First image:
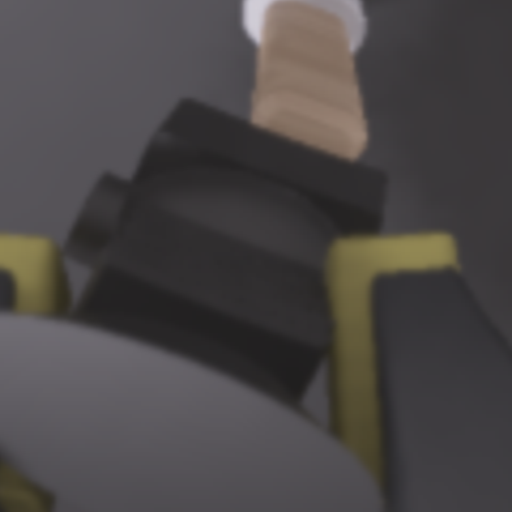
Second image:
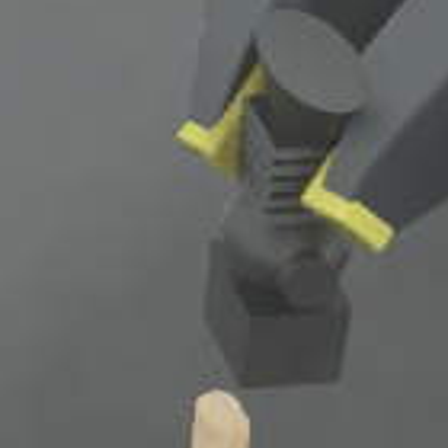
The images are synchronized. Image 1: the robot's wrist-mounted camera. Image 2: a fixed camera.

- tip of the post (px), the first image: [309, 133]
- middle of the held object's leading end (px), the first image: [255, 200]
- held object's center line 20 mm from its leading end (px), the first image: [221, 279]
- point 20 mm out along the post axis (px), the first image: [312, 206]
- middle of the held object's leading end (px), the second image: [270, 346]
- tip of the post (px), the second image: [224, 405]
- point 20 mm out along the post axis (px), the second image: [236, 282]
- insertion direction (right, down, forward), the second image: [0.00, 0.87, 0.50]
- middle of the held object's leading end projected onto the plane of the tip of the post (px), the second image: [263, 414]
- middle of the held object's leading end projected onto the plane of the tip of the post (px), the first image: [258, 161]
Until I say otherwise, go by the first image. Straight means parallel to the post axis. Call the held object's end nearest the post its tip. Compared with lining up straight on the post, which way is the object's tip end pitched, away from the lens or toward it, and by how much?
Away from the lens, 3°
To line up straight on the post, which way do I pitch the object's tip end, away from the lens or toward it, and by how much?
Toward the lens, 3°
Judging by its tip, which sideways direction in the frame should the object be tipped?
Left
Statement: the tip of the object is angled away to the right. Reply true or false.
true
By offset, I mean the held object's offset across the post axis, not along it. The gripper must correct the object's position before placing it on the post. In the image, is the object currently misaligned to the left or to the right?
To the left
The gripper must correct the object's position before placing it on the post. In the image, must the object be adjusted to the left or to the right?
To the right
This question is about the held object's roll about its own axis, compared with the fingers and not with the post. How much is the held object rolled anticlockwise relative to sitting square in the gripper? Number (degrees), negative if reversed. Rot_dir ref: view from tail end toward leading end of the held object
-22
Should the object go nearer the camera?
Yes
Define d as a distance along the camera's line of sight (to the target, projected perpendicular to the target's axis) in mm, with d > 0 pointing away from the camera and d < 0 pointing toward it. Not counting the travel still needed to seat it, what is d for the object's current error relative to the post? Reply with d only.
3.2
